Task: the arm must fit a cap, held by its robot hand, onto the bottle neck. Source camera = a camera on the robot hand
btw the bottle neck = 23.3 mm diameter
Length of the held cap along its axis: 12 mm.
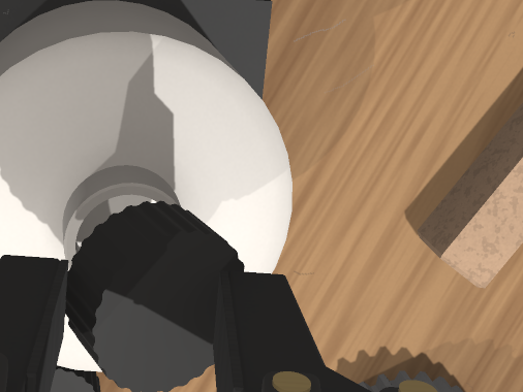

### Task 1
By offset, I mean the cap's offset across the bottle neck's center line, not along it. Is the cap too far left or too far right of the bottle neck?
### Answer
right

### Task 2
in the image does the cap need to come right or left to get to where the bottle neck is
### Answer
left

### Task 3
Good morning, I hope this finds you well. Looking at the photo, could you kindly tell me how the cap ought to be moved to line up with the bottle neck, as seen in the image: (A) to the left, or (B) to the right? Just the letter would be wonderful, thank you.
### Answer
A

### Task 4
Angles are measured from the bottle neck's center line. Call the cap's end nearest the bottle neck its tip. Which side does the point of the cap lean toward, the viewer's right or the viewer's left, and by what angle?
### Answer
The viewer's left, 18.7°

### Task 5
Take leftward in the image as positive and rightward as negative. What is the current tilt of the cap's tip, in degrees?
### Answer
18.7°

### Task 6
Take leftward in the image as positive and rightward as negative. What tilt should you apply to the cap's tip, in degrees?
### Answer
-18.7°

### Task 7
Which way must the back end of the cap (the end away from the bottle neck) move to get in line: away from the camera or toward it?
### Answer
Toward it
